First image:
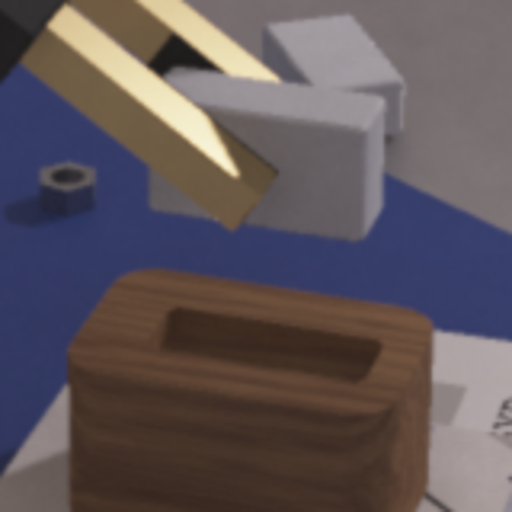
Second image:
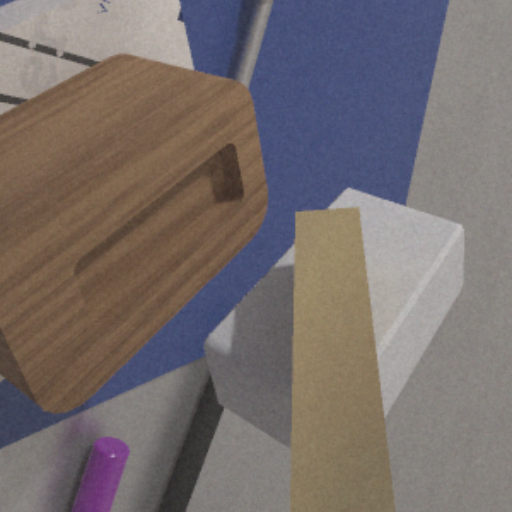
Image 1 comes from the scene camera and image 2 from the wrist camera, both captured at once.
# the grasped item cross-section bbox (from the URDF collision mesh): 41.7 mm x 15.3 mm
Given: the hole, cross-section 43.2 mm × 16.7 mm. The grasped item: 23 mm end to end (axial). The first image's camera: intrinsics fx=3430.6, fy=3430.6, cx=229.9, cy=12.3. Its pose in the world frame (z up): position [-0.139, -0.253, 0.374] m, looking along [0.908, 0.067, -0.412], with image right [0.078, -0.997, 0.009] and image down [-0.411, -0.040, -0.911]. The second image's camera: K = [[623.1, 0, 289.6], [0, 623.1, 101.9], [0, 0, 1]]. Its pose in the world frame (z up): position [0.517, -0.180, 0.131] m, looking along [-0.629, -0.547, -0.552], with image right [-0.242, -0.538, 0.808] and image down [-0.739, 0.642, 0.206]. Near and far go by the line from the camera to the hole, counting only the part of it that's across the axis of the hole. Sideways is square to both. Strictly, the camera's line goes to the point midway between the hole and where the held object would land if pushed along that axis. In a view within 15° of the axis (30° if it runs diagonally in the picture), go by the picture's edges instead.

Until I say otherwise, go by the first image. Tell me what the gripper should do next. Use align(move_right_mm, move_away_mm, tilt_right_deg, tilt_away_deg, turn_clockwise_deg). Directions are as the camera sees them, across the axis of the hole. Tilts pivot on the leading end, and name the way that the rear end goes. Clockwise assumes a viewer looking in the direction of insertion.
align(0.4, 0.4, 0, 0, 0)
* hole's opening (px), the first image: (265, 344)
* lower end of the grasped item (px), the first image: (265, 209)
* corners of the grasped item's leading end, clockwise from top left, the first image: (174, 178), (379, 209), (359, 242), (150, 210)
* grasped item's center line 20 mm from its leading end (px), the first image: (266, 112)
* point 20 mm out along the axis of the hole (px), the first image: (266, 251)
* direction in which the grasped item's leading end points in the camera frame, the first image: [-0.01, 0.91, 0.41]
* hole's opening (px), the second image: (171, 228)
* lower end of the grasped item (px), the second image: (288, 284)
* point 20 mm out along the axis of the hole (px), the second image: (249, 263)
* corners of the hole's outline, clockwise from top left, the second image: (70, 266), (234, 138), (245, 199), (96, 333)
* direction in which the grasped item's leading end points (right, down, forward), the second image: [-0.81, -0.20, 0.55]
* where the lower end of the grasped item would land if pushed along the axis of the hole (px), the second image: (170, 230)
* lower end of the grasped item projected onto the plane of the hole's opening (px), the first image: (263, 345)
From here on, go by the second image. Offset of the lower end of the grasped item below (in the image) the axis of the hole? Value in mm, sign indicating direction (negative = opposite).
1
